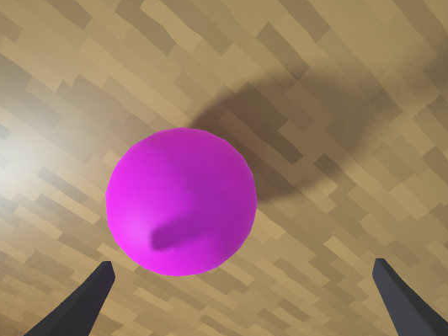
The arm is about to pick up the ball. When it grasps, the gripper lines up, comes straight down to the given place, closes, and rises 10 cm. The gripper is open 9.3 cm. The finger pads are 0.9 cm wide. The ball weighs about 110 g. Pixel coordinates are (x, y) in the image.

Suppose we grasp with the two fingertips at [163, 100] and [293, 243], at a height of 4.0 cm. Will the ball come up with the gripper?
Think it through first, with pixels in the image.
Way in: clear.
The fingers overlap it by 2.1 cm from their tips.
They only catch its edge, so the first finger pushes it aside.
Answer: No.
